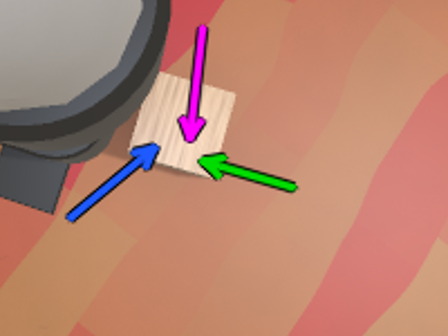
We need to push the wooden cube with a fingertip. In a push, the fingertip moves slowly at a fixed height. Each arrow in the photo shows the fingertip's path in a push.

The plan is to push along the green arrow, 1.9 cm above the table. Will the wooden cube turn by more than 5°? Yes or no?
Yes
